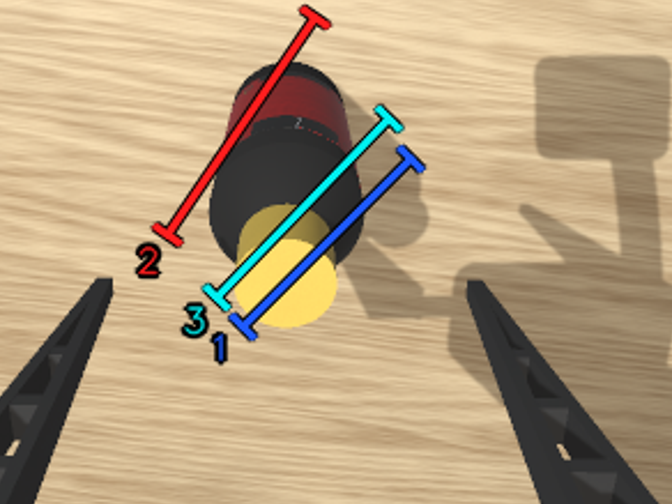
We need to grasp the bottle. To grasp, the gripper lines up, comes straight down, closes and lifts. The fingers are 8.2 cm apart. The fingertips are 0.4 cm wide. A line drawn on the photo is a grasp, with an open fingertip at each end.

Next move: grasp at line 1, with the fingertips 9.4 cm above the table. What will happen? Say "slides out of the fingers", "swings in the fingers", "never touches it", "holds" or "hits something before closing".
slides out of the fingers
